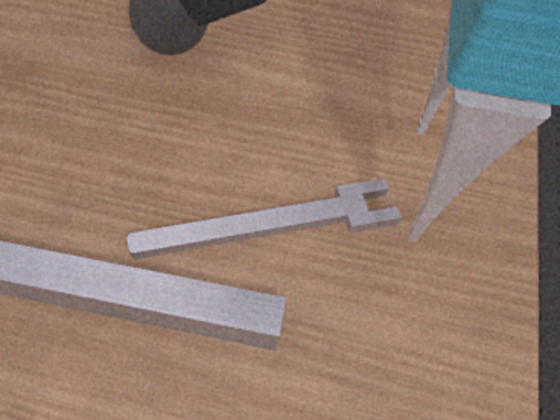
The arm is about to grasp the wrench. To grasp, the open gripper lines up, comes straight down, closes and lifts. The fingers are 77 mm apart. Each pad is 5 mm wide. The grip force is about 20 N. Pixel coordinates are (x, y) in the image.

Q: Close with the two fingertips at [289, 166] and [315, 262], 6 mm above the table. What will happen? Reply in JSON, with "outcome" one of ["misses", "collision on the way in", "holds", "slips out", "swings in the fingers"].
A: {"outcome": "holds"}
